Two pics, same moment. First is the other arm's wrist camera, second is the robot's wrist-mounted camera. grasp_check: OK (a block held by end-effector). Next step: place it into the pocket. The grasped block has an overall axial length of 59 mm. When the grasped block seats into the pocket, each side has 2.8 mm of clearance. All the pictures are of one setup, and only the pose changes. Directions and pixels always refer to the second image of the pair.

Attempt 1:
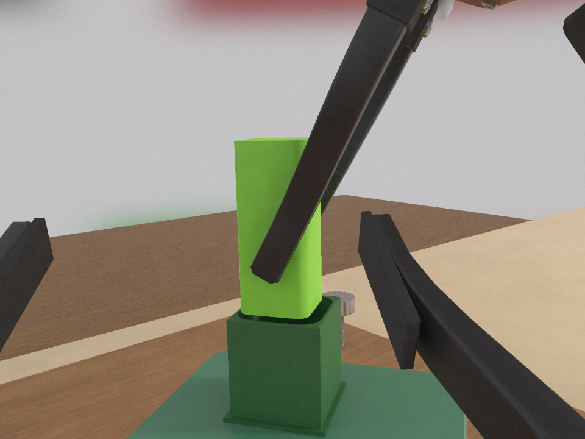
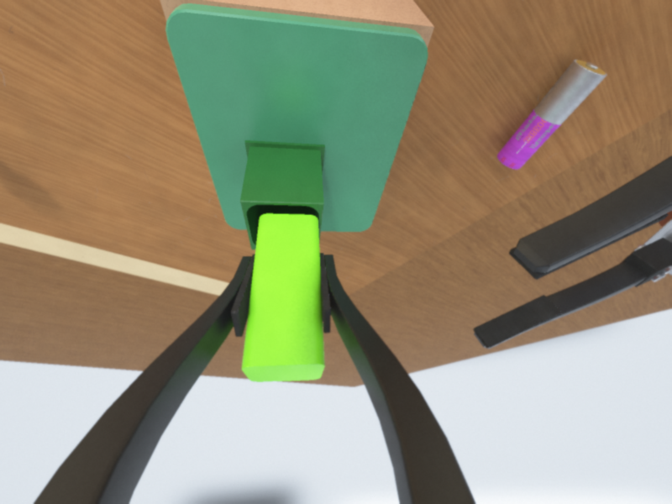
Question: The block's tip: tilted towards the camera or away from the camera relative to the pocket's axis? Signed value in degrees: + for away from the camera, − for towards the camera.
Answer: 0
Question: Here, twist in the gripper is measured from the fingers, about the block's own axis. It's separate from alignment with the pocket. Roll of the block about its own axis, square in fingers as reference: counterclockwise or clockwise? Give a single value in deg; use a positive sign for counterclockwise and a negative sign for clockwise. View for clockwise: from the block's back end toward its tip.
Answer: -3
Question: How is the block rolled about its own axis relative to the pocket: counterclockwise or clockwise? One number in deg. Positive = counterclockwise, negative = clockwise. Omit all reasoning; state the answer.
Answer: 0
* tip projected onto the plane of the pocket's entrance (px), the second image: (289, 230)

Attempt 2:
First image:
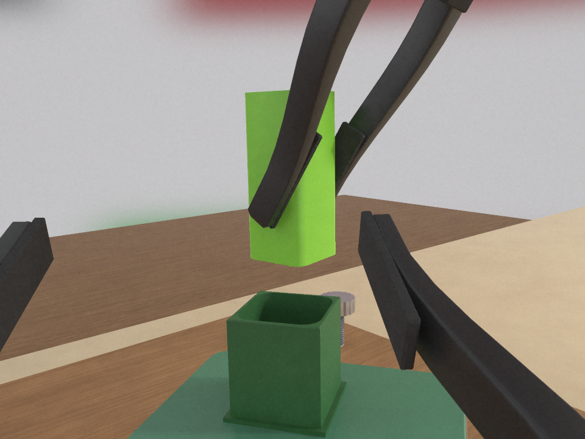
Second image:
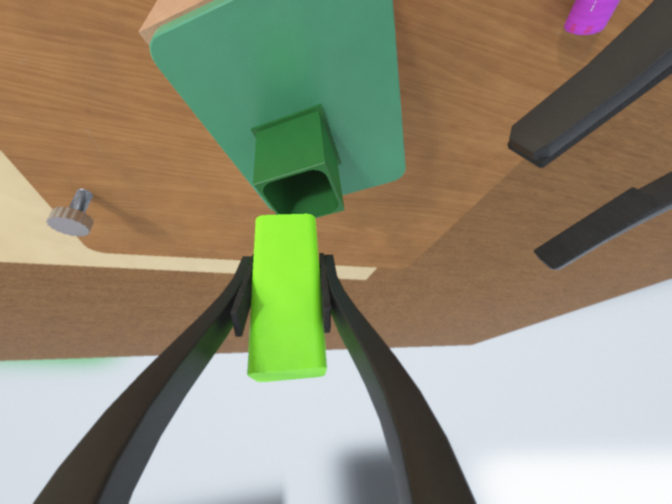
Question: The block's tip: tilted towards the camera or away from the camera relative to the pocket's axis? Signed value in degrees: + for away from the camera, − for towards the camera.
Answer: 0
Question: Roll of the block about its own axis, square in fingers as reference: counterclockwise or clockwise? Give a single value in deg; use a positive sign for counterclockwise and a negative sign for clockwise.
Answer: 0
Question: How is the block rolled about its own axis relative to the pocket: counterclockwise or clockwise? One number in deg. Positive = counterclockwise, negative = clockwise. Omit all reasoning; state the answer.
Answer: -20
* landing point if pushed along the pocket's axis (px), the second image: (287, 202)

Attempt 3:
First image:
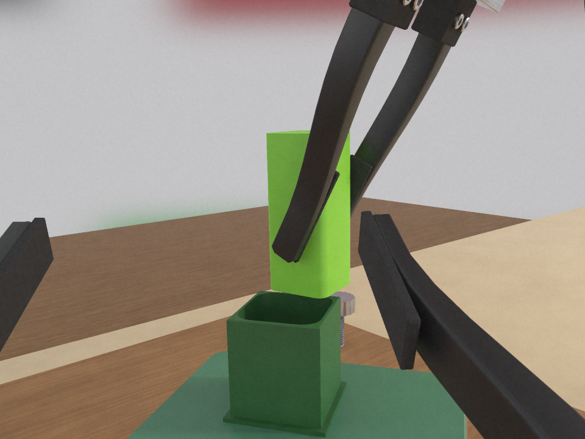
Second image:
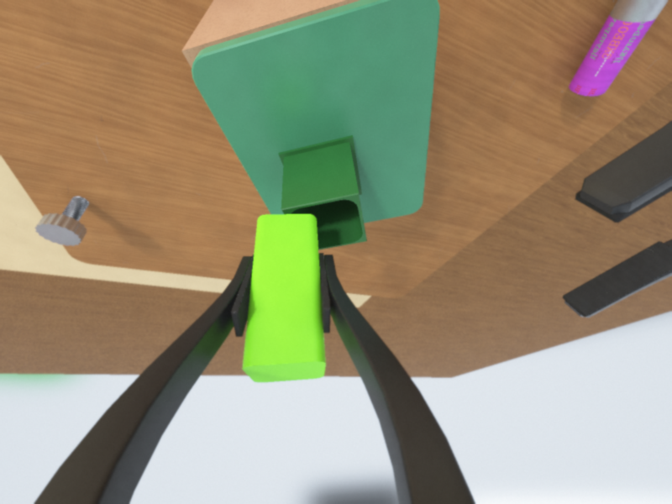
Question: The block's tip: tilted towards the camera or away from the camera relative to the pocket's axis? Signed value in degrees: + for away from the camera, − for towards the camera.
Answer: 0
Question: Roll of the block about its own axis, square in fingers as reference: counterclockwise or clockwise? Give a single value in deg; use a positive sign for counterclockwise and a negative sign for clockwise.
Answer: 0
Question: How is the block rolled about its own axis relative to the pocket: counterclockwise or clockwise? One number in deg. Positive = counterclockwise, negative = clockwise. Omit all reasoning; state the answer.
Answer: -15
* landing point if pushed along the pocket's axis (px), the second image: (289, 227)
